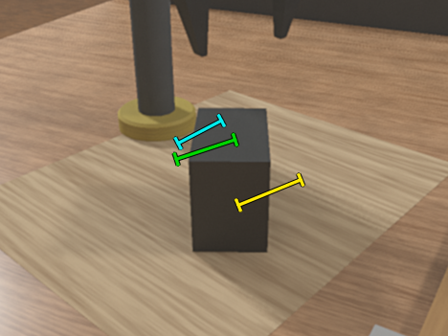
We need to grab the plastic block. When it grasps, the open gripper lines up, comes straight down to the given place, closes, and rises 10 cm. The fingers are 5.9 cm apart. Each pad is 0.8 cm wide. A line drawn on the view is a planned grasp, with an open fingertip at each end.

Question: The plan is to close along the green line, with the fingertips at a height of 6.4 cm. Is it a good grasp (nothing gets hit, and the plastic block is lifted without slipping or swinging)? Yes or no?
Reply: No
